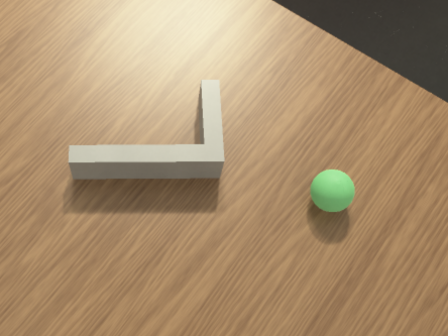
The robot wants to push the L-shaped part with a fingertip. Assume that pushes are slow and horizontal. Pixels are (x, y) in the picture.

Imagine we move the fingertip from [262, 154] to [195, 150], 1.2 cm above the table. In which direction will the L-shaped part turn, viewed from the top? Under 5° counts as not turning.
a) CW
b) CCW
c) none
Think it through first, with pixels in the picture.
In the picture, it goes mostly left.
The center of mass is at [167, 148].
The push's line passes through the center of mass.
Pushing left, through the center of mass, slides it with almost no turn.
Answer: c
